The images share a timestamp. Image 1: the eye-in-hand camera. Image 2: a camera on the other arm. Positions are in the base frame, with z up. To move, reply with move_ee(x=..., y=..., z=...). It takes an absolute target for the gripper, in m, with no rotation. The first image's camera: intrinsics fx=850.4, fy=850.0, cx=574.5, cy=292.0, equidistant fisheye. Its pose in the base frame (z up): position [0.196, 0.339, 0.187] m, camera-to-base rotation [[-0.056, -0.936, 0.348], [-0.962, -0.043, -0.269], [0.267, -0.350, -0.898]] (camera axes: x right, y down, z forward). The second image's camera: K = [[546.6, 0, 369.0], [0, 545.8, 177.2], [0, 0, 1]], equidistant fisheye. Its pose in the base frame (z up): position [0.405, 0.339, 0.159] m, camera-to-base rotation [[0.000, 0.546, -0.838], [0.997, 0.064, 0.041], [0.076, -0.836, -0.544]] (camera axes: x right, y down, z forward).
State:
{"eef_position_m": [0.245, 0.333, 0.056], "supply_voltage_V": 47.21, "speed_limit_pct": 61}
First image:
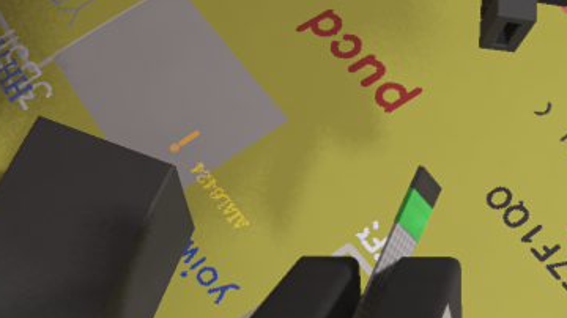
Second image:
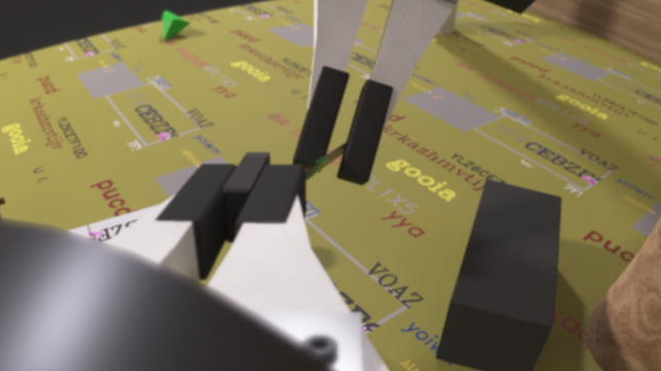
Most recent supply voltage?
47.21 V
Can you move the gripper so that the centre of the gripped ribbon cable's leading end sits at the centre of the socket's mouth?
move_ee(x=0.266, y=0.323, z=0.069)
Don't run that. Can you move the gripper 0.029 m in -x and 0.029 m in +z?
move_ee(x=0.216, y=0.333, z=0.085)
